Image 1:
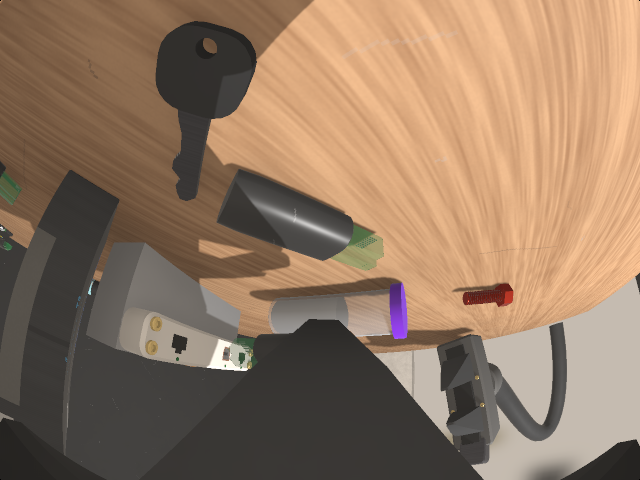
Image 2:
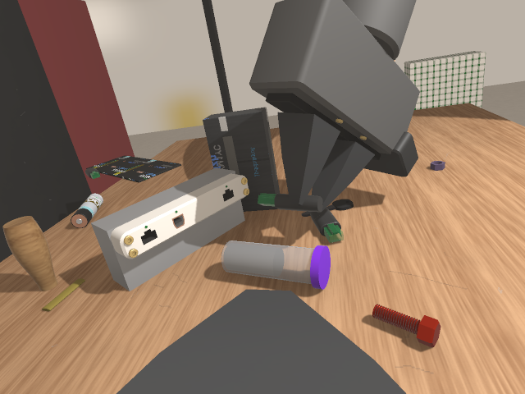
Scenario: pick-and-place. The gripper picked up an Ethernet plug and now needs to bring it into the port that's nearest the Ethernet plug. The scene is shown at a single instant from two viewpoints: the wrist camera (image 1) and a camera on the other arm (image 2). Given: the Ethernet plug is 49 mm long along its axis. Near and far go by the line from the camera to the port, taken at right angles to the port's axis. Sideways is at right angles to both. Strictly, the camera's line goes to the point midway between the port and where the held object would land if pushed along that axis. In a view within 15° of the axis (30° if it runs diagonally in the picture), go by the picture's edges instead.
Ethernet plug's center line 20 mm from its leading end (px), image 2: [284, 201]
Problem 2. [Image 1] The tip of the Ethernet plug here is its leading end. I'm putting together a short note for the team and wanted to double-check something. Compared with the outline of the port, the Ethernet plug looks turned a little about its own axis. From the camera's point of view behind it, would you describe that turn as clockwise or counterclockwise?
Clockwise
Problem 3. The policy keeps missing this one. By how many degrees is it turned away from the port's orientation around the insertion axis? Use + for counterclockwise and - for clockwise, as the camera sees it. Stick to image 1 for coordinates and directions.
-35°
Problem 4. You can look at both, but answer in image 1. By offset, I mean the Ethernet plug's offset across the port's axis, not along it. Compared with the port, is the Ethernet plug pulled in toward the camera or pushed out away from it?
Pulled in
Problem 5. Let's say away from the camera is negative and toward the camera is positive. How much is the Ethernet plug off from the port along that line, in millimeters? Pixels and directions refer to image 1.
+4.1 mm
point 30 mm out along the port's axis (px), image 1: [232, 353]
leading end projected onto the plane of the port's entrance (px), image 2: [231, 194]
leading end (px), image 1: [238, 353]
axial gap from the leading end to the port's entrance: 3.46 cm
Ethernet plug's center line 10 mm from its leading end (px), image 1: [256, 354]
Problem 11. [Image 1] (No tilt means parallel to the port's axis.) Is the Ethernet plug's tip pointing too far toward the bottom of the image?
Yes
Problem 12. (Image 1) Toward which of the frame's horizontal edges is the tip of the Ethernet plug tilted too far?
Toward the bottom edge
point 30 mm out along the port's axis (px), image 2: [253, 201]
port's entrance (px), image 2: [228, 195]
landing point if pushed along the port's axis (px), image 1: [175, 340]
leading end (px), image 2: [260, 200]
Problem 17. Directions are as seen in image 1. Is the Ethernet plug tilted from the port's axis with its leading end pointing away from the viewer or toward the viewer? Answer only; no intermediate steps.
away
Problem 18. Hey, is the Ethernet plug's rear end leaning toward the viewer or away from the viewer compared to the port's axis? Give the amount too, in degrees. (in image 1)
20° toward
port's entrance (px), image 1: [179, 342]
